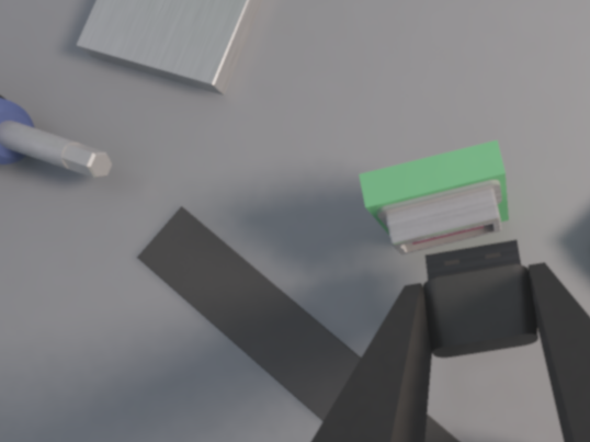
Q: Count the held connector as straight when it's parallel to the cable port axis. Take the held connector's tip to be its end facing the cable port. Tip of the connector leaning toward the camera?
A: No

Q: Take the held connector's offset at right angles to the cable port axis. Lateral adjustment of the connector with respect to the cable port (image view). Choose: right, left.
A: Left

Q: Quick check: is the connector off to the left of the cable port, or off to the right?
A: It's off to the right.

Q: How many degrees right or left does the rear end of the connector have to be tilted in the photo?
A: 5° right.

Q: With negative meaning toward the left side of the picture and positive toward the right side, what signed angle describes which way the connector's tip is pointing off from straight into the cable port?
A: +5°

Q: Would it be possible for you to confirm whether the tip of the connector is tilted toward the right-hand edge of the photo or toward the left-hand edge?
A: It is tilted toward the right-hand edge.
